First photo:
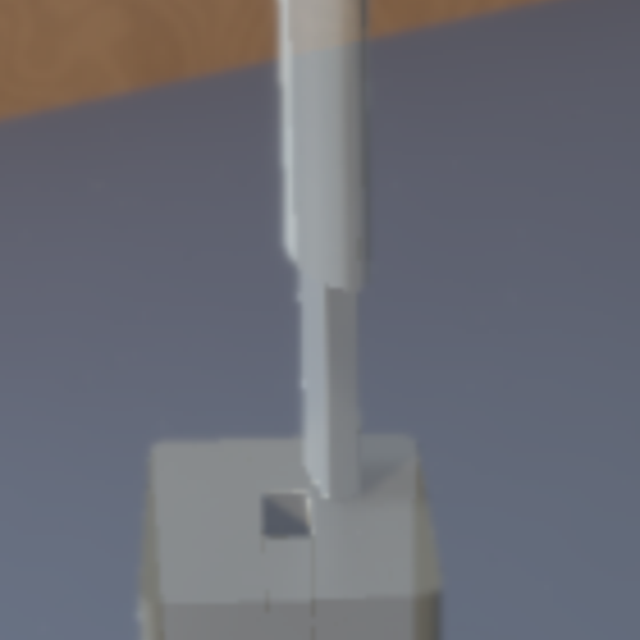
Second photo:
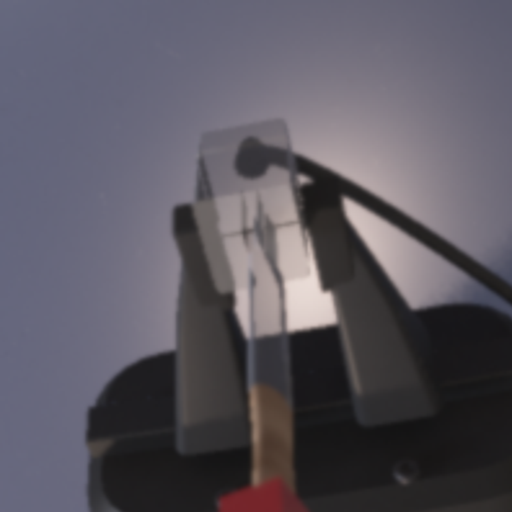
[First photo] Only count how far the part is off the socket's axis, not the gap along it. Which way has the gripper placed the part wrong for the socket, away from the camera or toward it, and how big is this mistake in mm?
Away from the camera, 3.0 mm.
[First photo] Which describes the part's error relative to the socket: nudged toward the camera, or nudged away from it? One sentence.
It's nudged away from the camera.
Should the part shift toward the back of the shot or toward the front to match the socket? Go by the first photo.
Toward the front
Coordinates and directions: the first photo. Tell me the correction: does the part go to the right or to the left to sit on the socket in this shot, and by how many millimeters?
To the left, 2.5 millimeters
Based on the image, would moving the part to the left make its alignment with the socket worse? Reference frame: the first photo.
No
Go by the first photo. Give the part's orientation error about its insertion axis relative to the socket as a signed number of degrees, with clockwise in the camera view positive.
-16.1°
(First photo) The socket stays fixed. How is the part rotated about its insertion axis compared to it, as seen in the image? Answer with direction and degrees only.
counterclockwise 16.1 degrees
